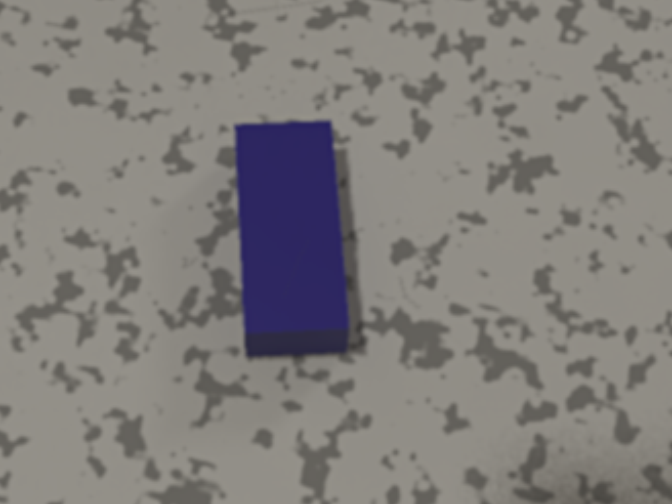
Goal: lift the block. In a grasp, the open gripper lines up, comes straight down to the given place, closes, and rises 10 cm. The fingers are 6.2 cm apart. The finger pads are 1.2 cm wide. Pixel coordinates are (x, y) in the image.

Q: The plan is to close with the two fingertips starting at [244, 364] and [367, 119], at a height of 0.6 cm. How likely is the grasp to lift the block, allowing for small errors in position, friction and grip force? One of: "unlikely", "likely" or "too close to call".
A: likely
